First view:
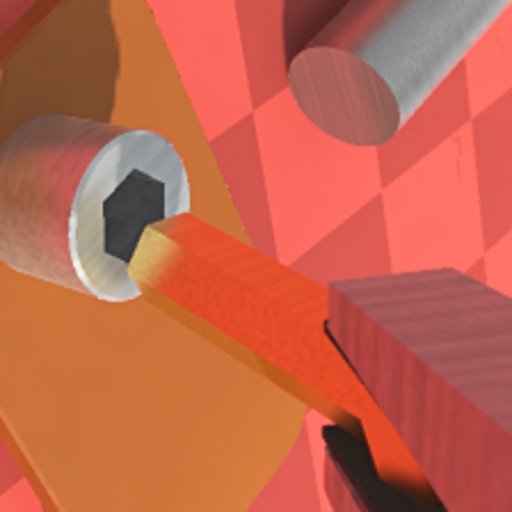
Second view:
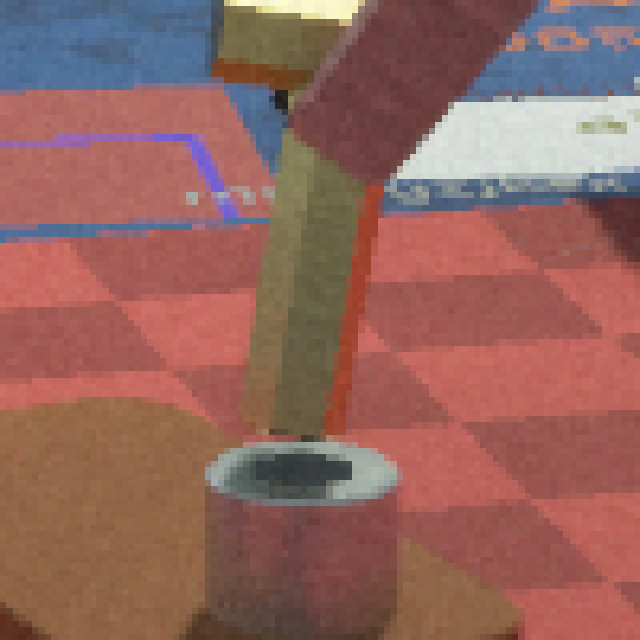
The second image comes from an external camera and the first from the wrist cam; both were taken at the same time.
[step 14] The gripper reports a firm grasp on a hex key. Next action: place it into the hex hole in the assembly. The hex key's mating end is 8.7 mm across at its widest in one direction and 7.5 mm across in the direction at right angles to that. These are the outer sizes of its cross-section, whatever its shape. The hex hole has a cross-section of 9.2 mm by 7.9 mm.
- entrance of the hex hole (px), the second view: (303, 469)
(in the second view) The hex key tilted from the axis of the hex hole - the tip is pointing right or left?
left
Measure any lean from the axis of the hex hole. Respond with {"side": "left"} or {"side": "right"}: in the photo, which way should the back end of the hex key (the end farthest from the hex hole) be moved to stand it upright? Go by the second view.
{"side": "left"}
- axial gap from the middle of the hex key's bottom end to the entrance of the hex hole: 2.1 mm
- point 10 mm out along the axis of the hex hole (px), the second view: (304, 350)
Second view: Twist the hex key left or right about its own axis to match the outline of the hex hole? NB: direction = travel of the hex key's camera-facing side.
right
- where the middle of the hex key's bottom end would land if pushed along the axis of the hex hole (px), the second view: (288, 456)
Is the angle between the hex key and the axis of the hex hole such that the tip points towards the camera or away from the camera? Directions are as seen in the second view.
towards
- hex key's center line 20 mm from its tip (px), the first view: (330, 354)
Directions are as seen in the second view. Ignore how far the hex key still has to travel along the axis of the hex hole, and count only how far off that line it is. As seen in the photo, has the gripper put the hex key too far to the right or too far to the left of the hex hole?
It has put it too far to the left.
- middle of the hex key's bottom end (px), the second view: (289, 431)
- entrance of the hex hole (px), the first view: (134, 217)
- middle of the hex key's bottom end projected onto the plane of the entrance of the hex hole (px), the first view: (143, 249)
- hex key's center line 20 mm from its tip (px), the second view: (329, 187)
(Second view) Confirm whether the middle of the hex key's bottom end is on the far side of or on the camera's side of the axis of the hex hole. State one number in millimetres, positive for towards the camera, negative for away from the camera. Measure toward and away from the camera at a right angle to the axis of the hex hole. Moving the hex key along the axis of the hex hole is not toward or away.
-3.2
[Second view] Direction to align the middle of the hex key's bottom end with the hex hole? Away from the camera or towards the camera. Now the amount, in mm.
towards, 3.2 mm
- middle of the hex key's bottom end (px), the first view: (161, 254)
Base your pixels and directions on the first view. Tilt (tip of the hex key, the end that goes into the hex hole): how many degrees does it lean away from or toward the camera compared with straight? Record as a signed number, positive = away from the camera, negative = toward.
5°
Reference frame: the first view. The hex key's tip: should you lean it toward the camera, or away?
toward
